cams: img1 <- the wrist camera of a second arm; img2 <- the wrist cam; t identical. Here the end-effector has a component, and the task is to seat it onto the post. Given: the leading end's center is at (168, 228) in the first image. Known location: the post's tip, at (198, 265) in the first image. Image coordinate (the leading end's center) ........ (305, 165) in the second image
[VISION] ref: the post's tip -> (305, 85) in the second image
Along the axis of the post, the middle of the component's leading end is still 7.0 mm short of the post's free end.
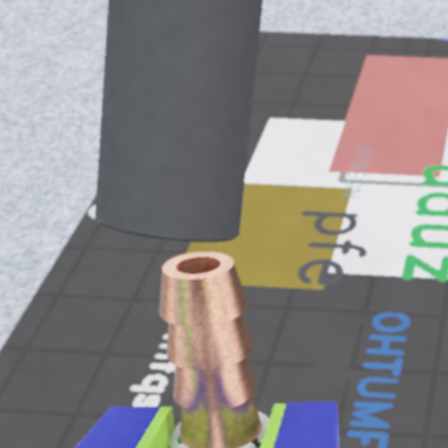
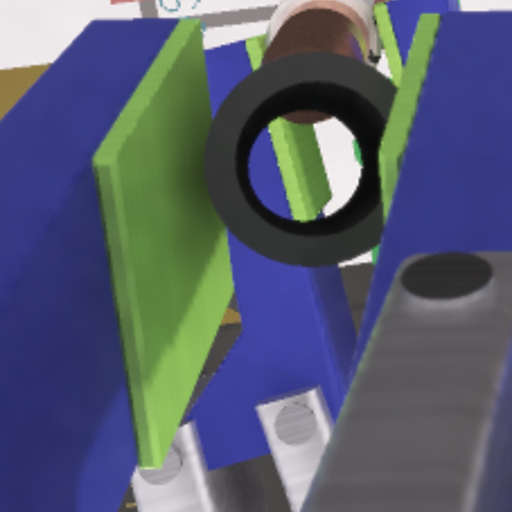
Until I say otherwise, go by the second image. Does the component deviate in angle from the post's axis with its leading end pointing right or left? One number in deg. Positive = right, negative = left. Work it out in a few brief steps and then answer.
Leading end at (305, 165)
50 mm back along its center line: (315, 158)
If it were straight, that would be at (236, 353)
The difference has a component of 82.3 px right
At about 15.01 px/mm, that's 82.3 / 15.01 = 5.5 mm
Its back end leans asin(5.5 / 50) = 6° that way, so its leading end points left
Final answer: -6
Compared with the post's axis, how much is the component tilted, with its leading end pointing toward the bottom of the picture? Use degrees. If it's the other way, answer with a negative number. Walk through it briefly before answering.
Leading end at (305, 165)
50 mm back along its center line: (315, 158)
If it were straight, that would be at (236, 353)
The difference has a component of 182.3 px toward the top of the picture
At about 14.08 px/mm, that's 182.3 / 14.08 = 12.9 mm
Its back end leans asin(12.9 / 50) = 15° that way, so its leading end points toward the bottom of the picture
Final answer: +15
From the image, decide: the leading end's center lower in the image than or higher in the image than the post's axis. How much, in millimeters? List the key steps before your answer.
Leading end at (305, 165), post at (305, 85)
Gap along the axis ≈ 7.0 mm
Pushed straight on, it lands at (312, 147)
Its miss has a component of 61.9 px toward the bottom of the picture
Scale that way ≈ 9.72 px/mm
Offset = 61.9 / 9.72 = 6.4 mm
Final answer: lower, 6.4 mm
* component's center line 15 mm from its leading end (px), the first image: (180, 83)
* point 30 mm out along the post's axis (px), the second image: (271, 162)
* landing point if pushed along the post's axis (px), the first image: (177, 288)
